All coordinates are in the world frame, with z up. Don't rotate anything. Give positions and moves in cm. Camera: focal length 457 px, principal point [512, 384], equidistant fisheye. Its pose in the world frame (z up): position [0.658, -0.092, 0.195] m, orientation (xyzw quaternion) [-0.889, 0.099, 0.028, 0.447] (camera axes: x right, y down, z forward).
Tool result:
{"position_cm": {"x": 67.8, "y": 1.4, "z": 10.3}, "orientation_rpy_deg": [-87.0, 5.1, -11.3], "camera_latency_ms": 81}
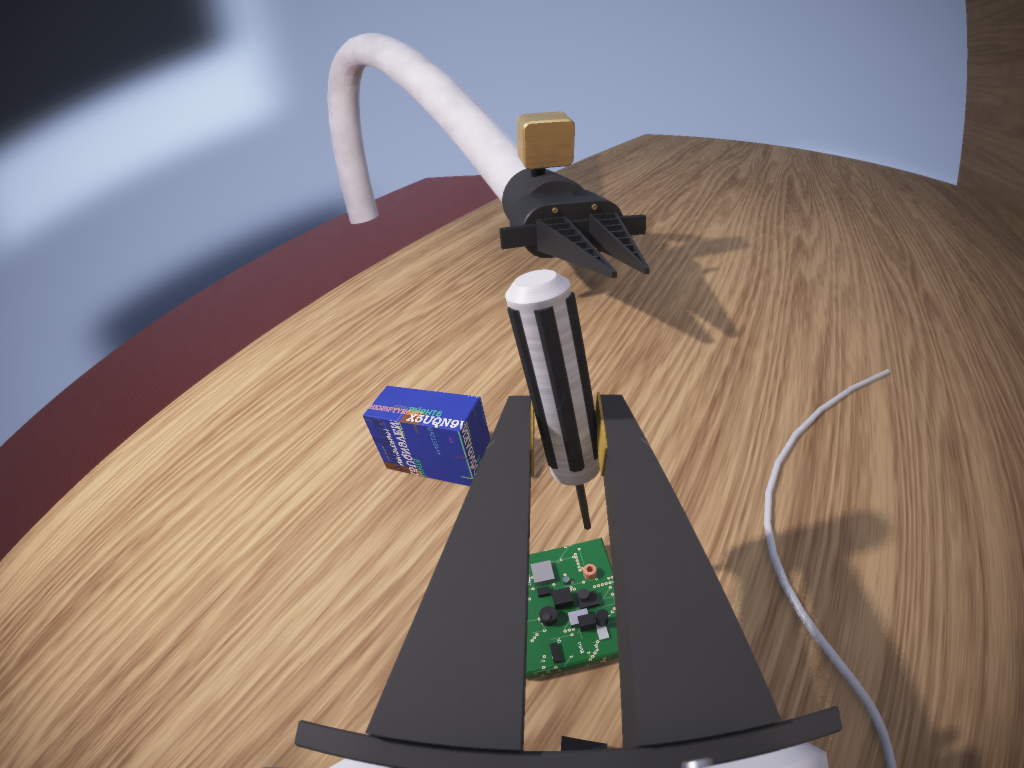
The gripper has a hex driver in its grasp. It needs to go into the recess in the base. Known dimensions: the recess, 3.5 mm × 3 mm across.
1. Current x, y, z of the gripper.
{"x": 67.8, "y": 1.4, "z": 10.3}
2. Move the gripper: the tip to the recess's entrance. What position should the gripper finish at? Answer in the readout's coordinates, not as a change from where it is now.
{"x": 67.9, "y": 1.4, "z": 6.9}
